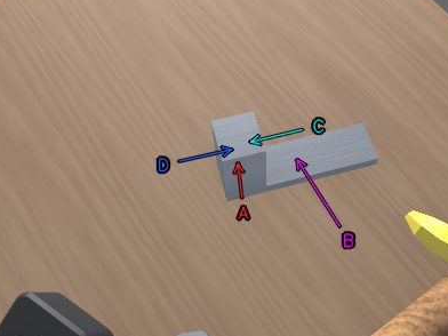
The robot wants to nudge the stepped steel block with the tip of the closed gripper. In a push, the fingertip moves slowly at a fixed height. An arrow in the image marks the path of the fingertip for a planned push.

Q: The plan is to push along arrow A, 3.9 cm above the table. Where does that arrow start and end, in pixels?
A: From (241, 197) to (238, 163)

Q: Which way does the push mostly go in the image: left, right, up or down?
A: up

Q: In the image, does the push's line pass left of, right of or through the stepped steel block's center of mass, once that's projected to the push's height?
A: Left of it

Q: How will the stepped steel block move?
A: It slides, and turns clockwise by about 15° (seen from above).
